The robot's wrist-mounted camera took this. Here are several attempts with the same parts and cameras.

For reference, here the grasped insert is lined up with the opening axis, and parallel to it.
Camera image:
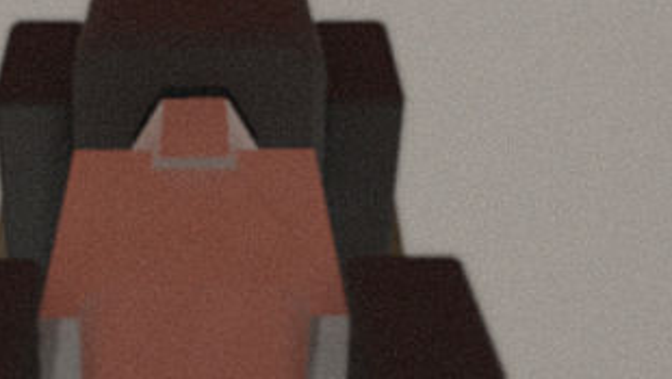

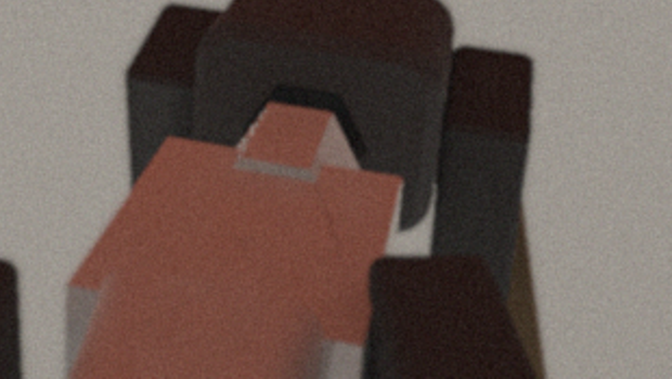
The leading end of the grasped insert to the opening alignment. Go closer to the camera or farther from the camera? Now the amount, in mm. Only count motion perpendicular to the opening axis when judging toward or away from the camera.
0.1 mm farther
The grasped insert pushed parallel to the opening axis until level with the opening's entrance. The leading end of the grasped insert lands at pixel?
x=305, y=138

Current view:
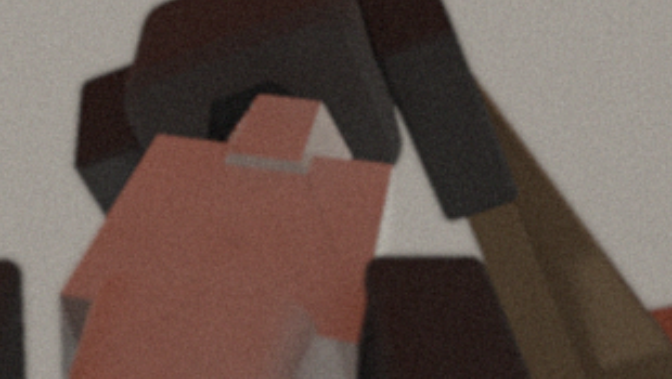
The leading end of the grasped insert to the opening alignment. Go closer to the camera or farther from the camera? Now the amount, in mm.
0.8 mm farther
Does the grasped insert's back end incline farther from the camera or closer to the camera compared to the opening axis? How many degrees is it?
1° closer
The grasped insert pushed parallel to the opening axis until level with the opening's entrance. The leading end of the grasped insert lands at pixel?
x=288, y=128
